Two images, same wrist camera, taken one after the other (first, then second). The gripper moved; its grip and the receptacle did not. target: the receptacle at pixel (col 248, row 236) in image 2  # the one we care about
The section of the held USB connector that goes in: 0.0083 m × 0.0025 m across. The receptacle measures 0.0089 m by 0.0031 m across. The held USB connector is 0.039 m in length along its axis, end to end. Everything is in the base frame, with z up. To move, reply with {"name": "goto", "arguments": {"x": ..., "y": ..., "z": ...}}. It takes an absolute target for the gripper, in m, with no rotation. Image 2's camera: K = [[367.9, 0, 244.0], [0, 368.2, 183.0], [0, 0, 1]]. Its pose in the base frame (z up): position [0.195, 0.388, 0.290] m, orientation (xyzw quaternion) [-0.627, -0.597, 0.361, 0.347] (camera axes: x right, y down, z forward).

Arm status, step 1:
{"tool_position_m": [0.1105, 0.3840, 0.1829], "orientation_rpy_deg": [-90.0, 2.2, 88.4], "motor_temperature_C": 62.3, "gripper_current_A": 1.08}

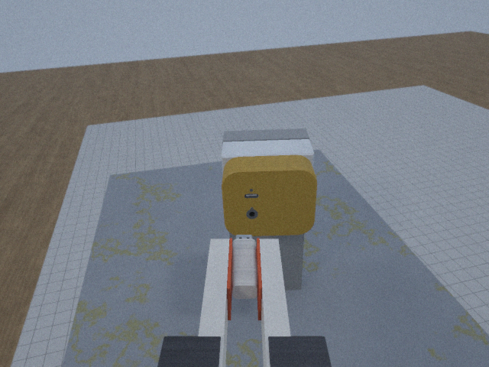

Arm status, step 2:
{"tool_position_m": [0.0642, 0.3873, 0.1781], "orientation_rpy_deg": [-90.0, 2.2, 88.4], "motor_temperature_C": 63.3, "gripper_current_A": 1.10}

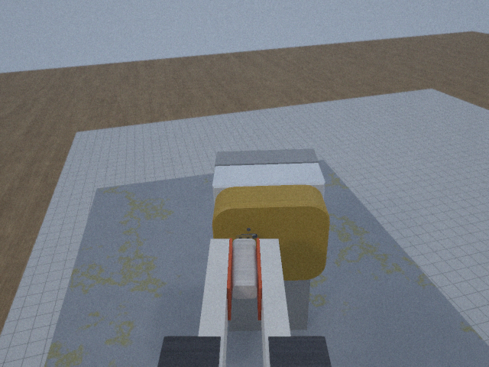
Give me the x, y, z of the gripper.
[0.0642, 0.3873, 0.1781]

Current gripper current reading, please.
1.10 A

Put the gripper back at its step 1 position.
{"name": "goto", "arguments": {"x": 0.1105, "y": 0.3840, "z": 0.1829}}
